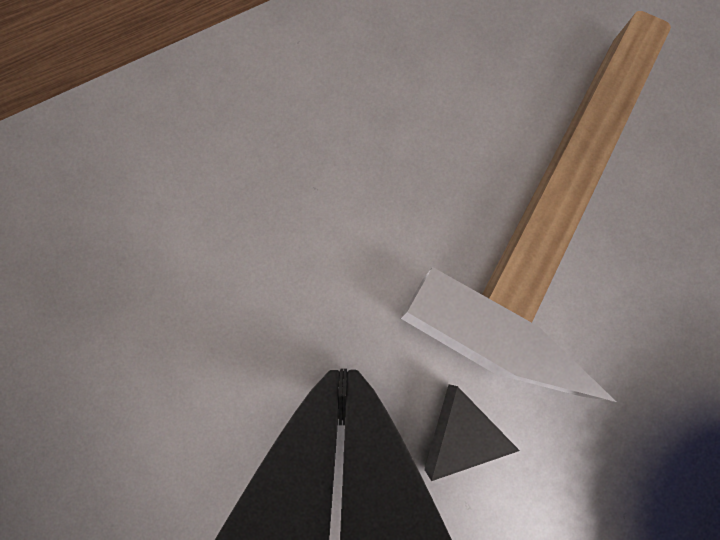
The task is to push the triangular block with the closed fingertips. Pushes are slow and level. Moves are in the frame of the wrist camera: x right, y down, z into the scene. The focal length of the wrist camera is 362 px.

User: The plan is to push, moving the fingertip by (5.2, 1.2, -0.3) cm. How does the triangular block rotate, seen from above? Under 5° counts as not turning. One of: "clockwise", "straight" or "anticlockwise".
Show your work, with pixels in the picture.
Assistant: The push goes from (343, 381) to (472, 414).
In the picture, it goes mostly right.
The center of mass is at (464, 434).
The push's line passes above the center of mass.
Pushing right, above the center of mass, turns it clockwise.
Answer: clockwise

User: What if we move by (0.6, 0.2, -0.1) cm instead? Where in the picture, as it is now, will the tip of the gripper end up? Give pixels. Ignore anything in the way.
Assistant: (357, 386)

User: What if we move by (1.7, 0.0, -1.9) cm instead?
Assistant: (388, 398)

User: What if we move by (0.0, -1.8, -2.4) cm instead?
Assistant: (340, 351)
